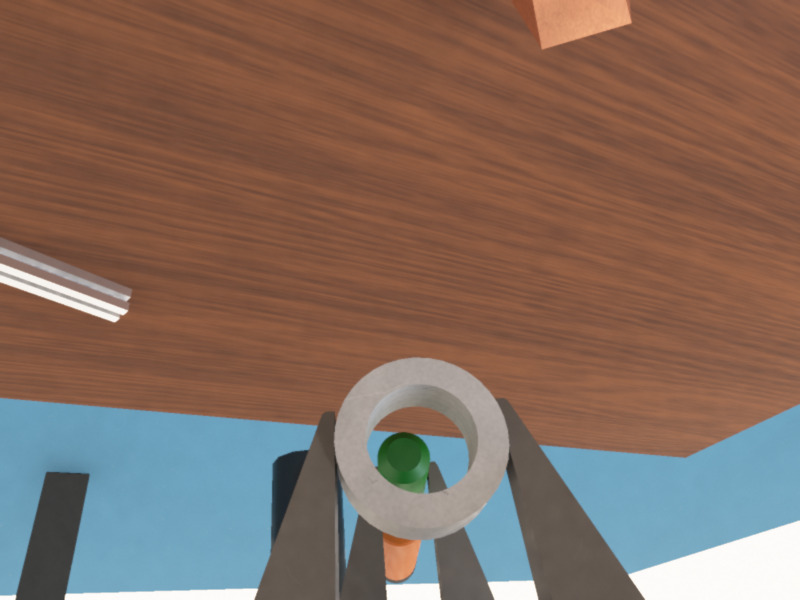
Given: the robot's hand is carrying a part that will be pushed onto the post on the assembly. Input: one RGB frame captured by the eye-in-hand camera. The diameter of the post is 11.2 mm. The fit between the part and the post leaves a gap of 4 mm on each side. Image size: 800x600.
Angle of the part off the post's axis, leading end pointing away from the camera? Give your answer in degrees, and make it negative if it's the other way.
+0.3
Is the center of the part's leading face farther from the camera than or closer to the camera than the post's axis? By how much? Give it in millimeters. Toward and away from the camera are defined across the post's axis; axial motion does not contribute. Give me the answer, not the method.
Closer, 4.2 mm
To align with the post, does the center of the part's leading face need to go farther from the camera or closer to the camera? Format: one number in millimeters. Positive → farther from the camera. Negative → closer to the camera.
+4.2
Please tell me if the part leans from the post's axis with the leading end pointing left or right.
Left
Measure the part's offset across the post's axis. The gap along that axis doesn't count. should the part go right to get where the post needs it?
no
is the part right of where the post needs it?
yes
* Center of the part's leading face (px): [417, 455]
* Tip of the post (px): [404, 454]
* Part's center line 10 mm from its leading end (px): [421, 437]
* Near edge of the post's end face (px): [402, 471]
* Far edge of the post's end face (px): [405, 438]
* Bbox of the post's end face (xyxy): [386, 437, 421, 471]
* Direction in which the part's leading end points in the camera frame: [-0.05, 0.53, 0.85]
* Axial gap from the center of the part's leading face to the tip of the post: 13.3 mm
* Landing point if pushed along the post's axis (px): [414, 475]
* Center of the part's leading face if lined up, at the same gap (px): [405, 432]
